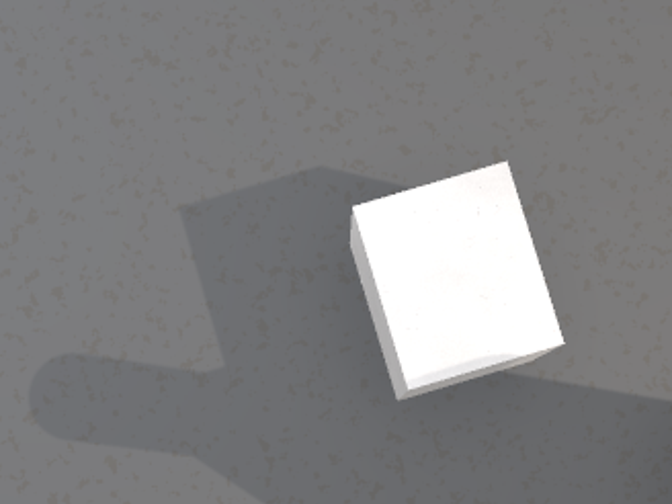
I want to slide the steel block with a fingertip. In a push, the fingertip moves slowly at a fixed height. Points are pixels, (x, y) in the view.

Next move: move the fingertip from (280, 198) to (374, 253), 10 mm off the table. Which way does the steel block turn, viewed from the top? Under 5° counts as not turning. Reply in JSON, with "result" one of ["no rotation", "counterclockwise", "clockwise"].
{"result": "no rotation"}
